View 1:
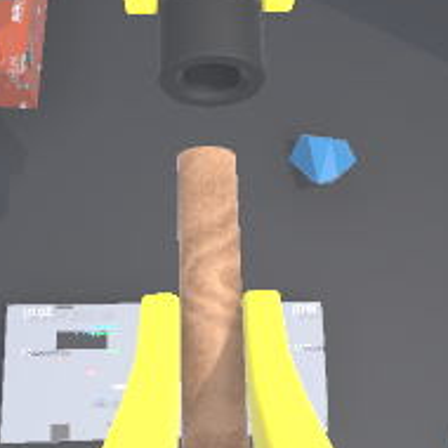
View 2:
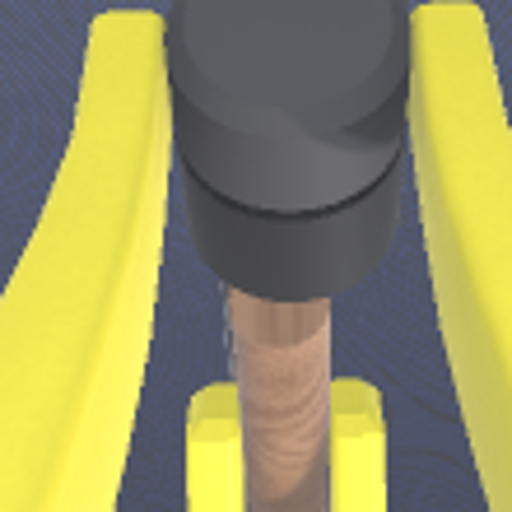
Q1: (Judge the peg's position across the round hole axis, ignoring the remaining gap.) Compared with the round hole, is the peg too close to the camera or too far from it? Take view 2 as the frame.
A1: Too close

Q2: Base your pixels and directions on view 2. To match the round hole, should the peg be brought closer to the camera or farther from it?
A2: Farther

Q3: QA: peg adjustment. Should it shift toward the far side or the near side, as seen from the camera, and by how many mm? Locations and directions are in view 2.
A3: Far side, 1.5 mm

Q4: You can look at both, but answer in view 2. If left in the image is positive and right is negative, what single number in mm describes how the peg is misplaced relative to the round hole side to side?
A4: +1.8 mm

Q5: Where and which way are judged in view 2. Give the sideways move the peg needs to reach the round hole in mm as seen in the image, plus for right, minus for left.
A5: +1.8 mm

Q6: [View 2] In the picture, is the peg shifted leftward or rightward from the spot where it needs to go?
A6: It's shifted leftward.
